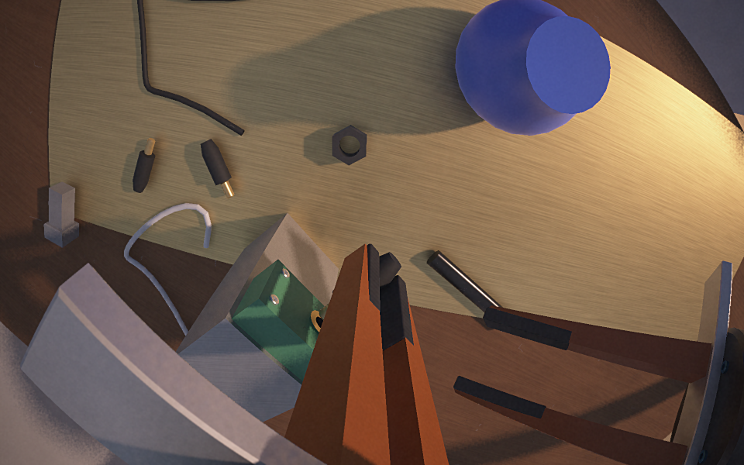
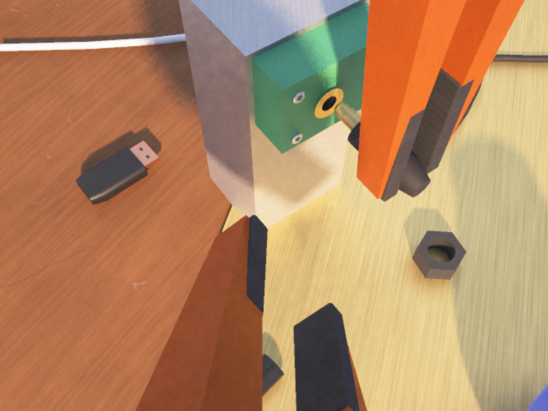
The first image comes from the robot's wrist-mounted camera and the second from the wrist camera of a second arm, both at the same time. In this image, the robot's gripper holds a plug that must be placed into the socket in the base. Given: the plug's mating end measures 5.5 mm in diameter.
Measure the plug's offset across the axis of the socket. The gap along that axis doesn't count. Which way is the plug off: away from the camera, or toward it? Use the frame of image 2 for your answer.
away
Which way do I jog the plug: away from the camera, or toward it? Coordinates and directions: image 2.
toward
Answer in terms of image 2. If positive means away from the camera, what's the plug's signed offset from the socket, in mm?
+1.3 mm
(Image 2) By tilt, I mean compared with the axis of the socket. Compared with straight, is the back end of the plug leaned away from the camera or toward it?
Away from the camera
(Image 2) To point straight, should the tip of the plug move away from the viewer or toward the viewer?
away
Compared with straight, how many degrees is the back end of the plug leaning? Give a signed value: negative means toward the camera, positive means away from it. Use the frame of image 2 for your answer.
+5°
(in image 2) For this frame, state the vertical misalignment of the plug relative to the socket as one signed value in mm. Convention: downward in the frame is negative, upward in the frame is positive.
+1.5 mm
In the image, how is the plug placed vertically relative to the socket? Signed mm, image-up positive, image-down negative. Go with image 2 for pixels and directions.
+1.5 mm
